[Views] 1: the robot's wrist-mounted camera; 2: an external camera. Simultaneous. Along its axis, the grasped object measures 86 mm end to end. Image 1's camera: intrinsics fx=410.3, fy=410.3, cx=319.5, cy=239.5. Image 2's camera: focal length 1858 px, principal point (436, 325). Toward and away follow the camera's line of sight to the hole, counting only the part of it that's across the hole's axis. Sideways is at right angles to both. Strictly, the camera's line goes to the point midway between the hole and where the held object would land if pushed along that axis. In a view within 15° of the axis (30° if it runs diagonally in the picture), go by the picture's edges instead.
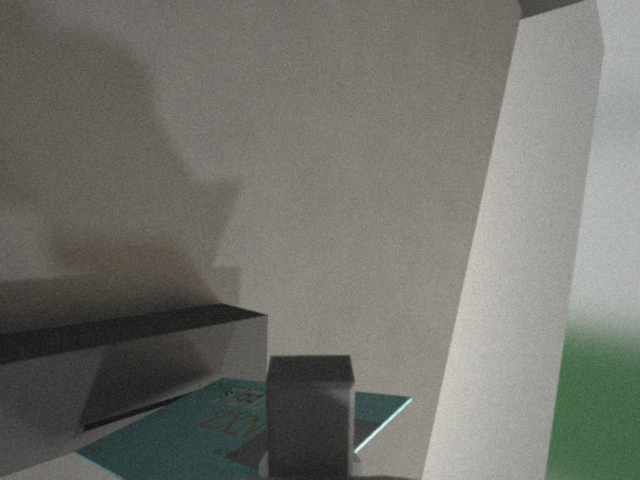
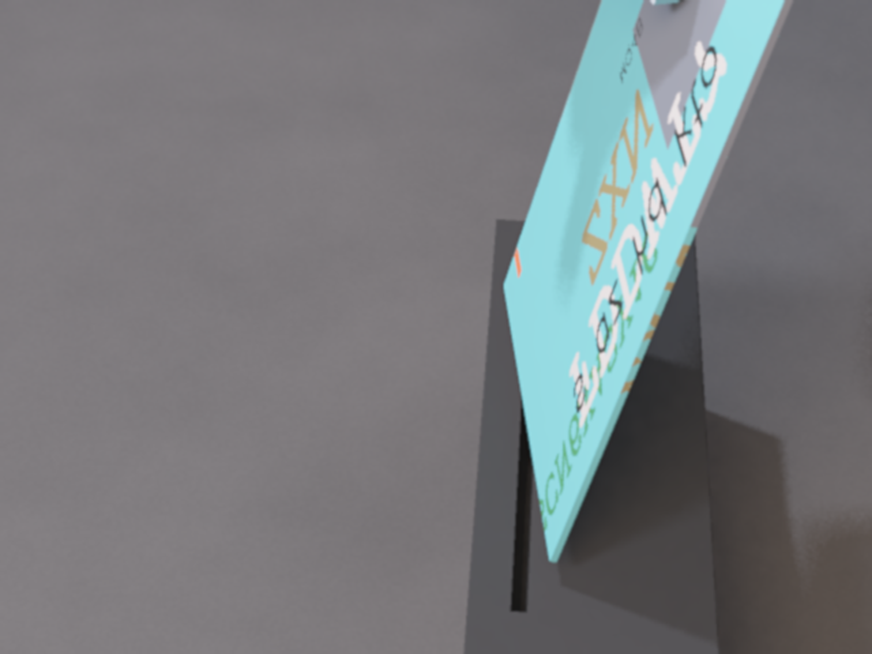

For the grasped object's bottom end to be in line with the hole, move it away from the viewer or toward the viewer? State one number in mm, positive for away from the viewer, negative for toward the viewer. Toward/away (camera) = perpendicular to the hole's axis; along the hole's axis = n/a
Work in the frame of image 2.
-5
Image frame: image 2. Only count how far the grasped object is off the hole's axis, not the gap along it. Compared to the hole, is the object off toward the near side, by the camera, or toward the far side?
Toward the far side, 5 mm.
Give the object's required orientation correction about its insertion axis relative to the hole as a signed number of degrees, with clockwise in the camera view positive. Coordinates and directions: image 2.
9°
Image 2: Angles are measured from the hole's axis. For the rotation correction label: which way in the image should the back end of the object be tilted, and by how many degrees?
Left, 12°
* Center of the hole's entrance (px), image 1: (166, 402)
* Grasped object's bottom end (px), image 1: (158, 410)
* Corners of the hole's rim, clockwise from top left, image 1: (84, 425), (229, 379), (229, 385), (84, 431)
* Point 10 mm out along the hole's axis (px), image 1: (180, 411)
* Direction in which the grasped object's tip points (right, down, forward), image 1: [-0.73, 0.16, 0.66]
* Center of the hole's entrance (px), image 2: (525, 459)
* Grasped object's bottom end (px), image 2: (527, 414)
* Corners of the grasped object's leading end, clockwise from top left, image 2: (504, 292), (510, 293), (554, 554), (548, 554)
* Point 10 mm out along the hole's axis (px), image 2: (530, 406)
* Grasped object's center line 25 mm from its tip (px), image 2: (578, 279)
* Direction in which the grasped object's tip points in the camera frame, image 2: [-0.23, 0.73, 0.64]
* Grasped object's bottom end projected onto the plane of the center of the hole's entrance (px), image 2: (526, 434)
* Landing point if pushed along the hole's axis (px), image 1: (153, 407)
